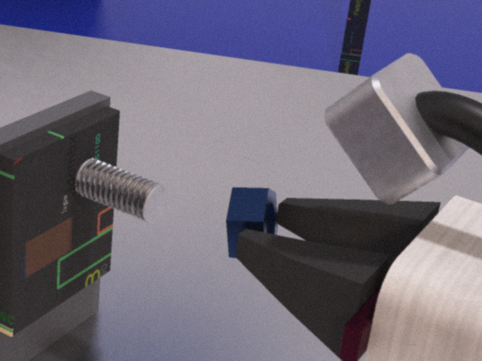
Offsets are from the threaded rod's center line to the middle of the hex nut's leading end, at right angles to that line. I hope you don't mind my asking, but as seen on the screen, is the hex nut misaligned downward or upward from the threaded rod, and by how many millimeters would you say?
Upward, 3.8 mm

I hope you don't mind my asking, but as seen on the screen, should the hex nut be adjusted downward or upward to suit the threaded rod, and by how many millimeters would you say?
Downward, 3.8 mm

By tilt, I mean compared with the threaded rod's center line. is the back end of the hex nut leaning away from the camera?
yes

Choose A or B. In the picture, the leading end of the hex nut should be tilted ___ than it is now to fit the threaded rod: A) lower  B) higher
B
